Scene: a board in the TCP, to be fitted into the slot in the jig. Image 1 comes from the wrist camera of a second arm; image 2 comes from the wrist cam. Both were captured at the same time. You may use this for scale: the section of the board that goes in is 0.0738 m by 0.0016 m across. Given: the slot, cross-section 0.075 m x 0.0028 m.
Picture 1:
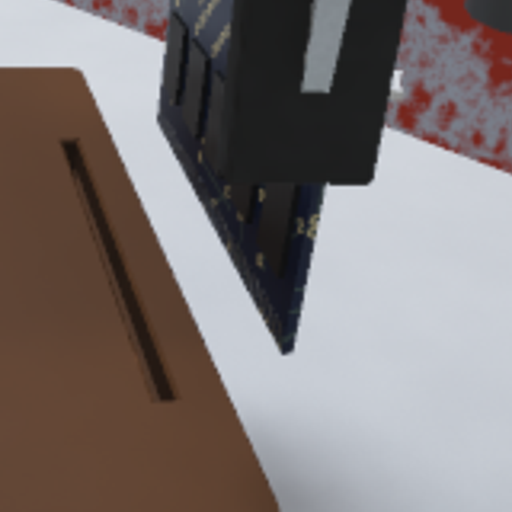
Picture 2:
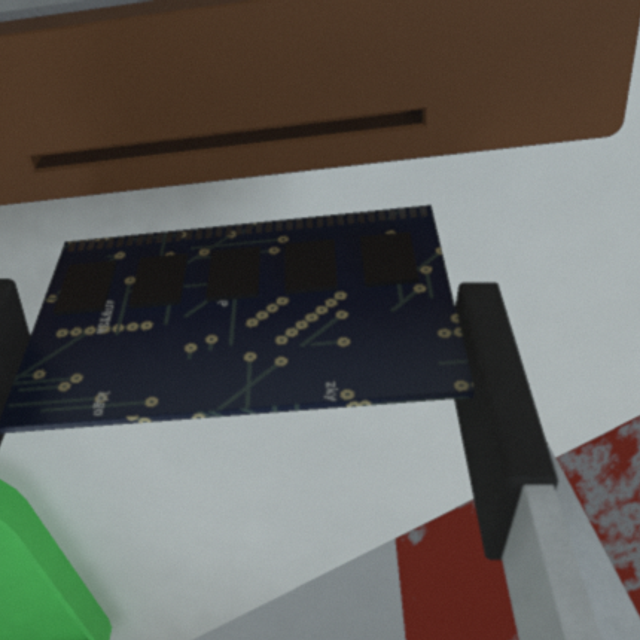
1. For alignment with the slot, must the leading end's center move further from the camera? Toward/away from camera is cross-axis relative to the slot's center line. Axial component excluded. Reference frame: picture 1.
no
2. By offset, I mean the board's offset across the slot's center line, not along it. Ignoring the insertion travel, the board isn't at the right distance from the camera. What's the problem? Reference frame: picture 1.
It's too far from the camera.
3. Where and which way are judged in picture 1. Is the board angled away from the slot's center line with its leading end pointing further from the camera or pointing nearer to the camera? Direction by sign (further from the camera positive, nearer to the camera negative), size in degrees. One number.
-1
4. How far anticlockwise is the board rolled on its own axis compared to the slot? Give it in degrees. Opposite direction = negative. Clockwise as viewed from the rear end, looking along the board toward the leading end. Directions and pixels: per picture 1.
-1
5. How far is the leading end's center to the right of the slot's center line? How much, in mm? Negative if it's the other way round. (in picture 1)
16.0
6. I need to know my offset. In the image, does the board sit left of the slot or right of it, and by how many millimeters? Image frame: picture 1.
Right of it, 16.0 mm
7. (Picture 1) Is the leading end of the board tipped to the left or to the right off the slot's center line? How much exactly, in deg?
left, 1°
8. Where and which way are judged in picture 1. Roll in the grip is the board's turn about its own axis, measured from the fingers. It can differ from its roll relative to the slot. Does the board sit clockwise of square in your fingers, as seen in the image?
No
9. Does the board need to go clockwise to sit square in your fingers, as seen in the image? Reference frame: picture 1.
Yes
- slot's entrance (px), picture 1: [108, 244]
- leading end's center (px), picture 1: [212, 217]
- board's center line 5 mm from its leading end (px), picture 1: [216, 190]
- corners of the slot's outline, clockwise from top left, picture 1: [62, 141], [77, 140], [175, 395], [154, 397]
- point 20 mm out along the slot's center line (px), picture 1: [116, 128]
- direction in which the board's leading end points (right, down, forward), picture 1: [-0.14, 0.88, 0.45]
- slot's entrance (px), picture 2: [222, 141]
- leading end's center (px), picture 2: [244, 226]
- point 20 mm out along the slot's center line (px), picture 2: [213, 196]
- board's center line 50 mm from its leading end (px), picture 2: [229, 410]
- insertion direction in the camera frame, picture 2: [0.03, -0.67, 0.74]
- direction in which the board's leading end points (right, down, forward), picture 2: [0.02, -0.68, 0.73]
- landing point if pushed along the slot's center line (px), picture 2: [245, 218]
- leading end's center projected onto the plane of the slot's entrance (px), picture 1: [210, 233]
